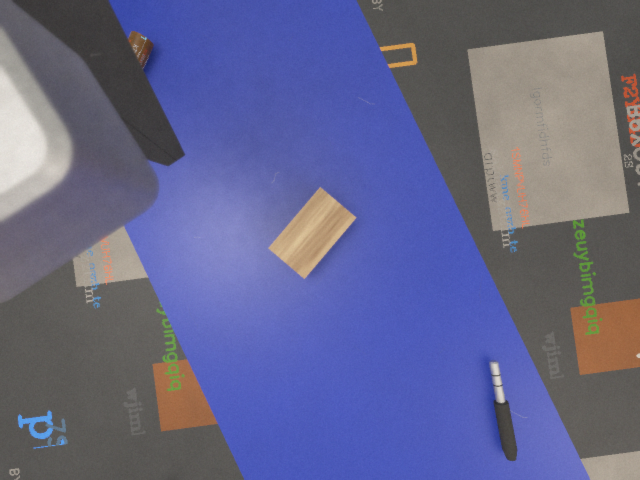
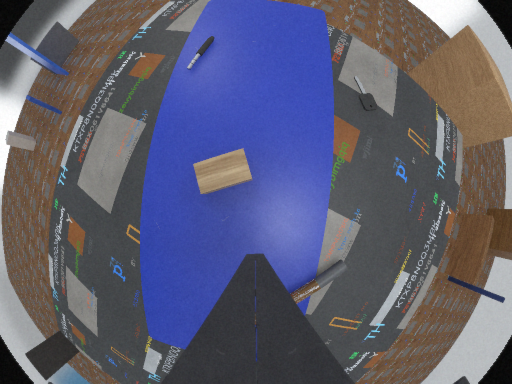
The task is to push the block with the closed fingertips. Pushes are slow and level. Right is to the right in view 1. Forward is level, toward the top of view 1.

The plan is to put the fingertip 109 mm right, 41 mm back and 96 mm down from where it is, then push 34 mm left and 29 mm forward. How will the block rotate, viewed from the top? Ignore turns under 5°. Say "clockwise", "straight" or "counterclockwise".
counterclockwise
